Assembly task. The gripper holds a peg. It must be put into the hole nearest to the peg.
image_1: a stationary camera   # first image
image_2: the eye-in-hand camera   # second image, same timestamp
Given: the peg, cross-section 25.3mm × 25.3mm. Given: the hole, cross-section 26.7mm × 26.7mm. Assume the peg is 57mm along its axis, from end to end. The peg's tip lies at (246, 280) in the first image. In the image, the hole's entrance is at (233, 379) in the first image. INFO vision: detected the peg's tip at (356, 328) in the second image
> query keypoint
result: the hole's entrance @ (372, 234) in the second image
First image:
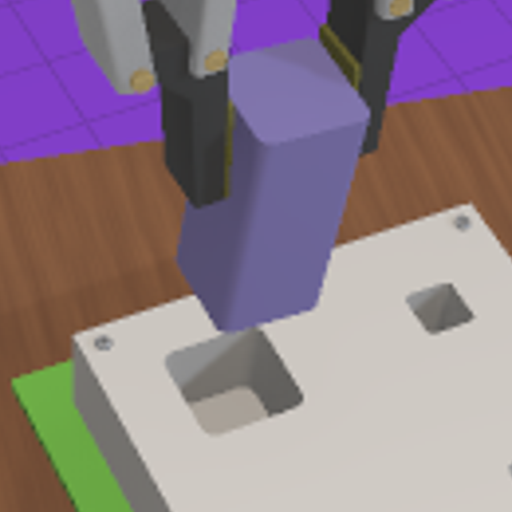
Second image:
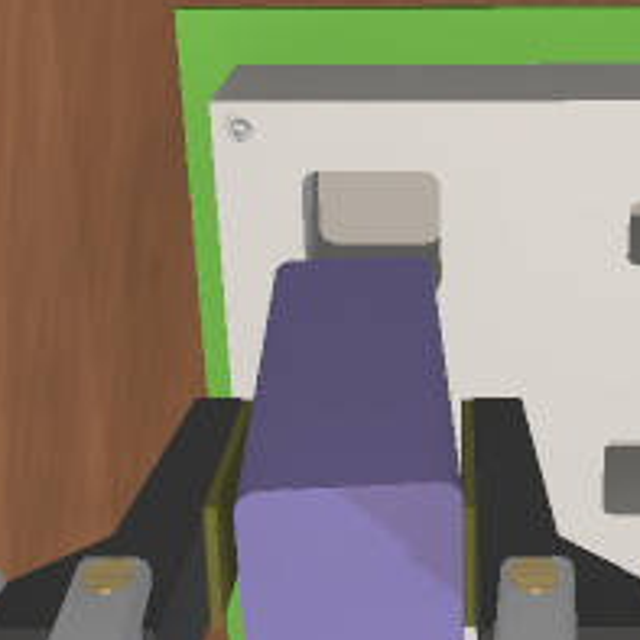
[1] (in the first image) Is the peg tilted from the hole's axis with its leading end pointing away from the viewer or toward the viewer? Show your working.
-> Leading end at (246, 280)
50 mm back along its center line: (284, 115)
If it were straight, that would be at (267, 119)
The difference has a component of 6.6 px away from the viewer
At about 3.55 px/mm, that's 6.6 / 3.55 = 1.9 mm
Its back end leans asin(1.9 / 50) = 2° that way, so its leading end points toward the viewer
Answer: toward
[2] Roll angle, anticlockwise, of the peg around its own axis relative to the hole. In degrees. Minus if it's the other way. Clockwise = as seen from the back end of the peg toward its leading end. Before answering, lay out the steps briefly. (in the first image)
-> Across its leading end, its midline runs from (195, 295) to (295, 267)
Matched to the hole, that would run from (195, 295) to (295, 267)
So it's rolled about 0°
Answer: 0
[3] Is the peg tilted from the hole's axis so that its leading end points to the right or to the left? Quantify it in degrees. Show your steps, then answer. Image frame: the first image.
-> Leading end at (246, 280)
50 mm back along its center line: (284, 115)
If it were straight, that would be at (267, 119)
The difference has a component of 16.4 px to the right
At about 4.96 px/mm, that's 16.4 / 4.96 = 3.3 mm
Its back end leans asin(3.3 / 50) = 4° that way, so its leading end points to the left
Answer: 4° left
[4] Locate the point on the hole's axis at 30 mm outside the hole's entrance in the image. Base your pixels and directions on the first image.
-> (244, 298)
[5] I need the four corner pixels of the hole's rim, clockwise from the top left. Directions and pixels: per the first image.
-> (159, 356), (258, 322), (308, 403), (207, 439)
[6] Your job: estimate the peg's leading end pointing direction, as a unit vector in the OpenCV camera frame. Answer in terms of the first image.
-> [-0.10, 0.57, 0.81]
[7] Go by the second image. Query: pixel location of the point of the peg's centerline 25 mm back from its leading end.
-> (355, 417)
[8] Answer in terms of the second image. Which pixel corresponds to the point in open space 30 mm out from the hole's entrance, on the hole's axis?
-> (360, 309)
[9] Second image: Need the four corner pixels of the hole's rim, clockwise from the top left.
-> (300, 171), (440, 171), (441, 295), (306, 296)
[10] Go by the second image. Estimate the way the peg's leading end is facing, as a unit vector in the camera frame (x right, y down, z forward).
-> [-0.07, -0.32, 0.95]
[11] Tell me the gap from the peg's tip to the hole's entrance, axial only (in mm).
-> 36.2
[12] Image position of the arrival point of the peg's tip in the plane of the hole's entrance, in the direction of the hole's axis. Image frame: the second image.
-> (371, 235)
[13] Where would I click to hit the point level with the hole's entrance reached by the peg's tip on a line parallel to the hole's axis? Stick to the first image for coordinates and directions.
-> (233, 380)
